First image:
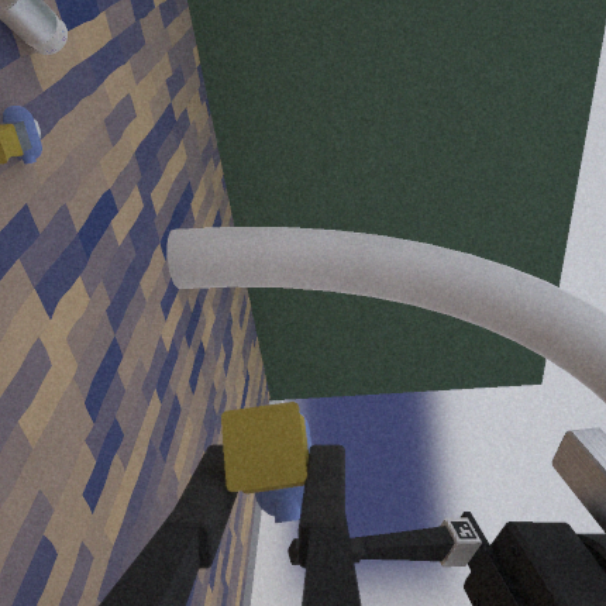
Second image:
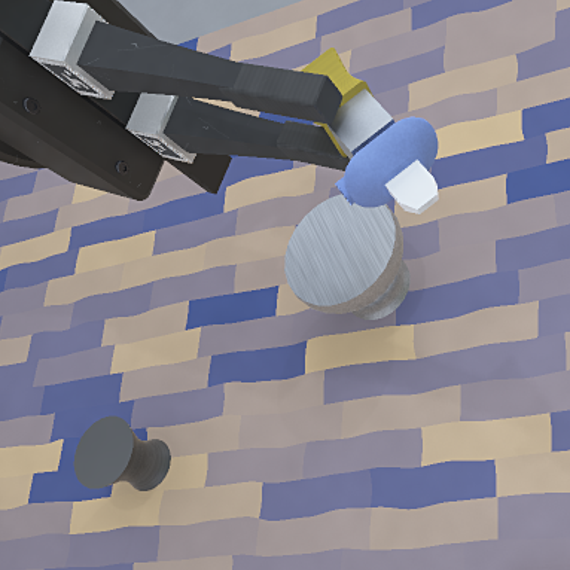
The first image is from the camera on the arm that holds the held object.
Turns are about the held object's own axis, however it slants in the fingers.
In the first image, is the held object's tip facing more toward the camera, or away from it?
Away
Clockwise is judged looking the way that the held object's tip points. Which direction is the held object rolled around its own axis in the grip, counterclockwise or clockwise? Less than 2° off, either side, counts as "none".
Counterclockwise
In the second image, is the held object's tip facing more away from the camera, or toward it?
Toward
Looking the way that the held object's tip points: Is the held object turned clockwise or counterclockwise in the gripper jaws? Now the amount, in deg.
Counterclockwise, 8°
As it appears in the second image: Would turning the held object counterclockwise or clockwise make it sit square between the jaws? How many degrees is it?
Counterclockwise, 8°
